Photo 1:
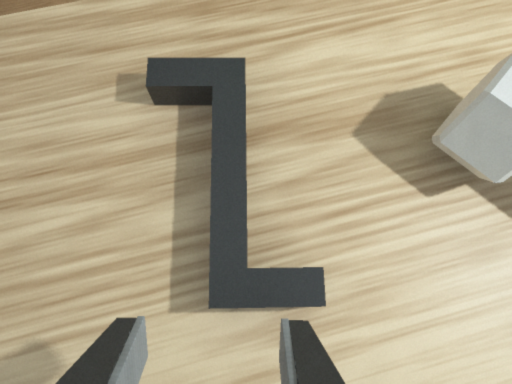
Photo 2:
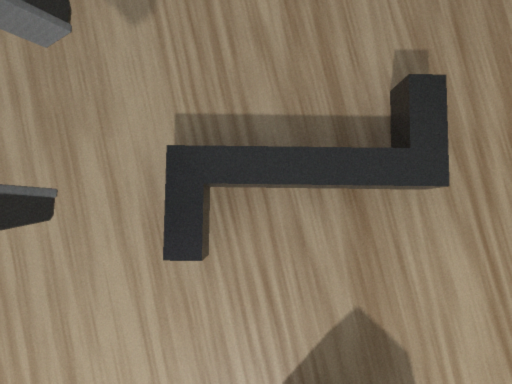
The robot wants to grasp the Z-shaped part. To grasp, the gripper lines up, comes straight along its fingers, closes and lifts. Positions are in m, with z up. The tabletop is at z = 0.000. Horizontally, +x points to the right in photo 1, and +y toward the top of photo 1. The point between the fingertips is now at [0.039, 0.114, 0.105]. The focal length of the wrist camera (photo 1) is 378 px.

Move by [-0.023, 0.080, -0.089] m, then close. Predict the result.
A finger hits the Z-shaped part on the way in.
